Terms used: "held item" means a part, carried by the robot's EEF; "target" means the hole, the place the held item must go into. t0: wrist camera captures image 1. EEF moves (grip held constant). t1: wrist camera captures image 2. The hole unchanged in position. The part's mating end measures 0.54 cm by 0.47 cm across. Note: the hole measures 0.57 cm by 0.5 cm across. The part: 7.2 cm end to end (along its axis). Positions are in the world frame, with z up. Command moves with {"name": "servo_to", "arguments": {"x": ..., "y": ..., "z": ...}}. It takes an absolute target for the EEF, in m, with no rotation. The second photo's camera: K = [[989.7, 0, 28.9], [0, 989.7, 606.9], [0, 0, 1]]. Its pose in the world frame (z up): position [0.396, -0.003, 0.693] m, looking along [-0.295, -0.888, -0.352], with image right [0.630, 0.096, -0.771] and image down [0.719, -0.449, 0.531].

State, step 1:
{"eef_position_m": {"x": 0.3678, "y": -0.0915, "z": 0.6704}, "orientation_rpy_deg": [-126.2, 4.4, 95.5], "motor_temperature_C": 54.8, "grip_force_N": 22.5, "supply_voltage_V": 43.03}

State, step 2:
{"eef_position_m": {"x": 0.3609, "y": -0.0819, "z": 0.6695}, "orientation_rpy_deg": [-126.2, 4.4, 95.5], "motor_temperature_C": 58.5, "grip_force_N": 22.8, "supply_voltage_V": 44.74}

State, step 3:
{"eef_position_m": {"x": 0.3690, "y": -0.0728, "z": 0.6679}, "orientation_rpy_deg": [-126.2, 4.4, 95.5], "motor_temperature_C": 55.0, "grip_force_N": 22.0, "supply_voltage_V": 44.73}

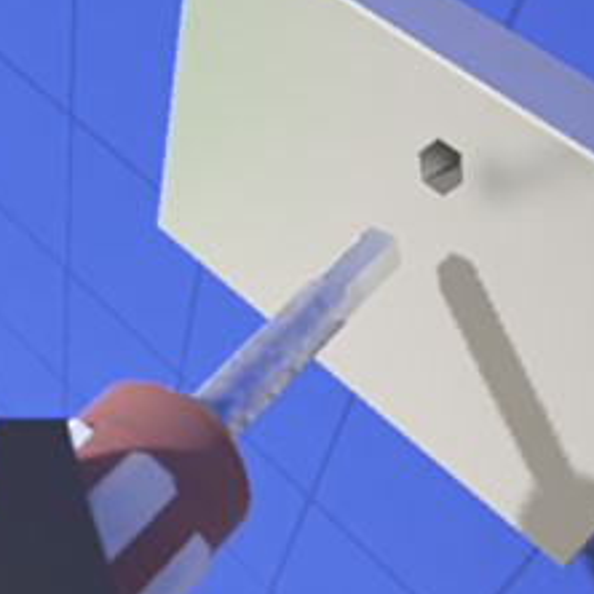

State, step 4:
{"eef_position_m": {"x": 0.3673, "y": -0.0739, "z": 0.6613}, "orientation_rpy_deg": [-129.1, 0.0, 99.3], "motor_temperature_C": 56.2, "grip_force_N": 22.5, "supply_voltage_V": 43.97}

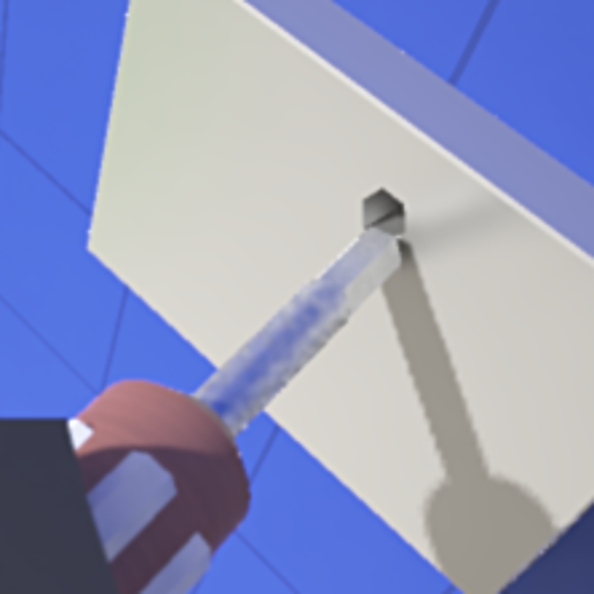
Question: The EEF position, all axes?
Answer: {"x": 0.3673, "y": -0.0739, "z": 0.6613}

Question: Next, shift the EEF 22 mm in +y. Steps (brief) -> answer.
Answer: Now at {"x": 0.3673, "y": -0.0739, "z": 0.6613}
Move by {"x": 0.0000, "y": 0.0220, "z": 0.0000}
x: 0.3673 + 0.0000 = 0.3673
y: -0.0739 + 0.0220 = -0.0519
z: 0.6613 + 0.0000 = 0.6613
=> {"name": "servo_to", "arguments": {"x": 0.3673, "y": -0.0519, "z": 0.6613}}

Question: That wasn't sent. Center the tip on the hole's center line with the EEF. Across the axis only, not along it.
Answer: {"name": "servo_to", "arguments": {"x": 0.3654, "y": -0.0719, "z": 0.6613}}
